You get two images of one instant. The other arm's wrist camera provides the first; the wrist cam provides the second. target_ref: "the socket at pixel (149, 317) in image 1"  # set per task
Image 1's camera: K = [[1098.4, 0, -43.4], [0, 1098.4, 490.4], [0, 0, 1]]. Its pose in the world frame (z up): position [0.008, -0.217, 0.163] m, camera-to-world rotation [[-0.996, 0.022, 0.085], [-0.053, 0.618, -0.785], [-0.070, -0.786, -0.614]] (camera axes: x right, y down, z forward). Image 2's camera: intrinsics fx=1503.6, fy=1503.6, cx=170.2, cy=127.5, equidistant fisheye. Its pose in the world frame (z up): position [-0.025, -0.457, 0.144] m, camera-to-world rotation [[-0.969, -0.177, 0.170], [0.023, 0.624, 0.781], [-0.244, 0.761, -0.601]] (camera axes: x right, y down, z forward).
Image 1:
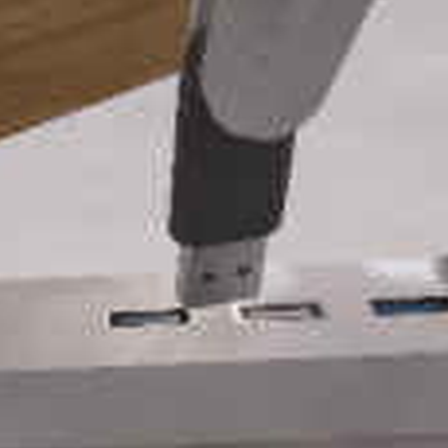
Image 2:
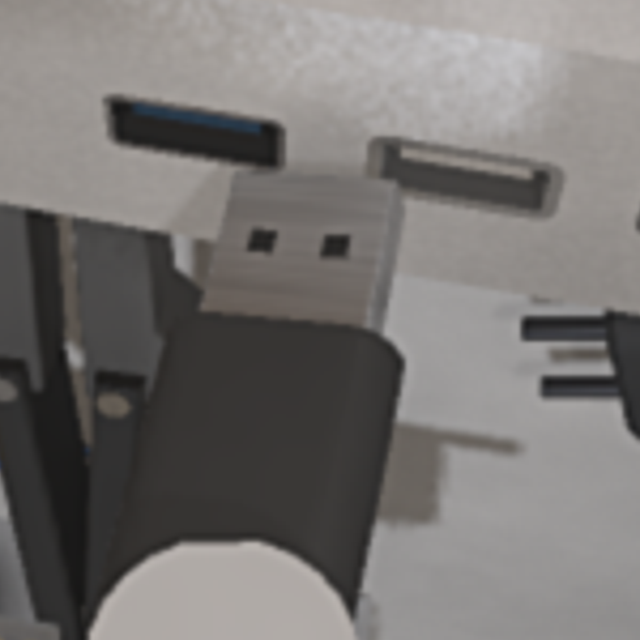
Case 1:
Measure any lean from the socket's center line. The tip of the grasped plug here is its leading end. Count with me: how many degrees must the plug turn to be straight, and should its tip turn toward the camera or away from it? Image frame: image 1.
8 degrees, toward the camera.

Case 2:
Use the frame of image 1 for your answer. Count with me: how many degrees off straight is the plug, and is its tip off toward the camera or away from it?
8 degrees, away from the camera.

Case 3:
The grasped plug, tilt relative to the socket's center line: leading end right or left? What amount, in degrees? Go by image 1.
1° left

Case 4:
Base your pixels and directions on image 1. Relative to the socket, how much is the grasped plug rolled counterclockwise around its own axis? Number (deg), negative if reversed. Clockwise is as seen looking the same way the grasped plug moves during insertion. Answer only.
12

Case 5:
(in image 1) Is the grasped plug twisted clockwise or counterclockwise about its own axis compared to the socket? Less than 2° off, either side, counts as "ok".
Counterclockwise

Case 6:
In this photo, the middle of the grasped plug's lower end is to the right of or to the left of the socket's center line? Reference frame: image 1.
Right

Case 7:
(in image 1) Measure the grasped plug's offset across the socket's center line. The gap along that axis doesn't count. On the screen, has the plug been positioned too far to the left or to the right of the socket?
It has been positioned too far to the right.

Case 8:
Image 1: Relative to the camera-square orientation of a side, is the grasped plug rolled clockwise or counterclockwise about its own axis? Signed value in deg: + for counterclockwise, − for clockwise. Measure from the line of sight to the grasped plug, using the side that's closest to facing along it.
24

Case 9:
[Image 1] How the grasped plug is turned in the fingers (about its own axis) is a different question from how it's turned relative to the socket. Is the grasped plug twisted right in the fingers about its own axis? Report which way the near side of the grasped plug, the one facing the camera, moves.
Yes
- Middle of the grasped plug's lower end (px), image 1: [216, 297]
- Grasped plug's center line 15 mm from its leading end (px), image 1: [226, 211]
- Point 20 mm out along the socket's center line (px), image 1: [154, 195]
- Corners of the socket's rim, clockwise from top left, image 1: [107, 311], [188, 308], [192, 324], [110, 327]
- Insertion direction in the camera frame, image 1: [0.07, 0.79, 0.61]
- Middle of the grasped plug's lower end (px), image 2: [321, 188]
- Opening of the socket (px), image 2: [194, 133]
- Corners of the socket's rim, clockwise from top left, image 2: [110, 97], [278, 125], [277, 168], [115, 140]
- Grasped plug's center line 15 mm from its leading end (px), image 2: [278, 380]
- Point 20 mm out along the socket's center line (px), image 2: [123, 362]
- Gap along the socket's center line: 3.1 mm
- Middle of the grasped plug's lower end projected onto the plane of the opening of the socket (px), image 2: [328, 155]
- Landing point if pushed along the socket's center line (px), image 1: [215, 314]

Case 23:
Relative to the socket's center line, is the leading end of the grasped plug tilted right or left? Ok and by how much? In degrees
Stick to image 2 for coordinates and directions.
1° left

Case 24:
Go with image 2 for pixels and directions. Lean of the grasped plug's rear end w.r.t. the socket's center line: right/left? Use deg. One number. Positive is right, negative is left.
1
